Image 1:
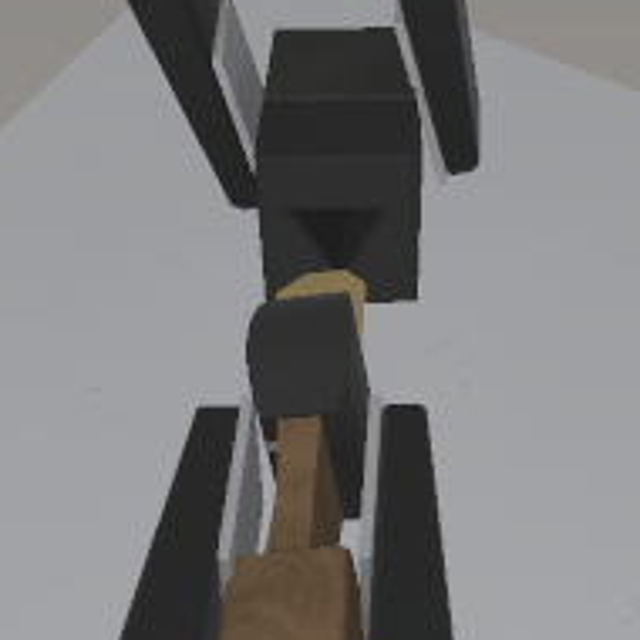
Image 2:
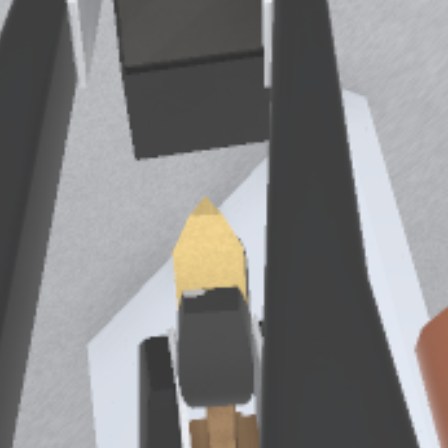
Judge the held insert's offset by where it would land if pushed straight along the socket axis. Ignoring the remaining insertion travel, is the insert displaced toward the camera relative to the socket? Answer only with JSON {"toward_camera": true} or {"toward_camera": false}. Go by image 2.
{"toward_camera": true}
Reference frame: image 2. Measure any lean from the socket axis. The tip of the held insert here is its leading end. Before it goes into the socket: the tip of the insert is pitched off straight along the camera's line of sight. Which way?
Toward the lens
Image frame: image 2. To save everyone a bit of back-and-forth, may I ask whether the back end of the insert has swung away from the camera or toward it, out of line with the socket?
Away
